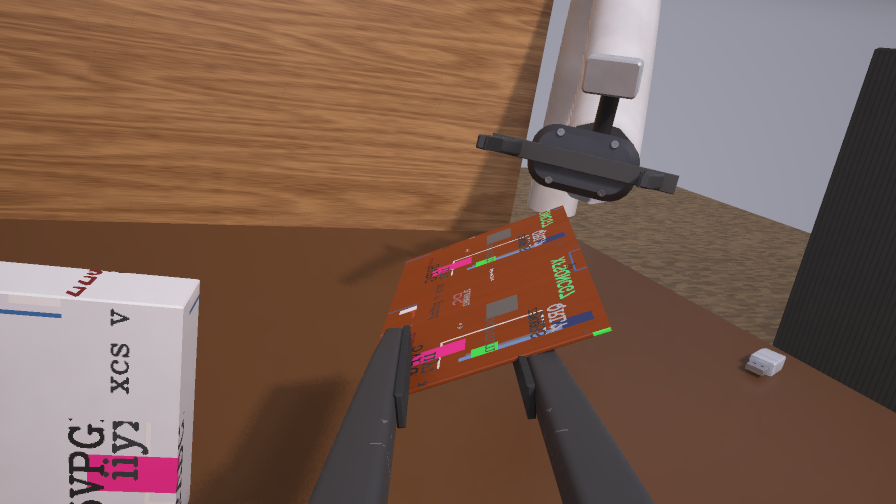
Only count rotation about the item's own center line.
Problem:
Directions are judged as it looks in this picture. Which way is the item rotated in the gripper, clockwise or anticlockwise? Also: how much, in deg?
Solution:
Anticlockwise, 18°

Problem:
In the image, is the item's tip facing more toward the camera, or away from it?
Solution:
Away

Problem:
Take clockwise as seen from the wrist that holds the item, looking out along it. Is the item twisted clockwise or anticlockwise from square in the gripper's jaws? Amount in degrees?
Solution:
Anticlockwise, 18°

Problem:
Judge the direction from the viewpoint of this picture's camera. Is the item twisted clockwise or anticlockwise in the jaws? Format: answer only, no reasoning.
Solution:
Anticlockwise
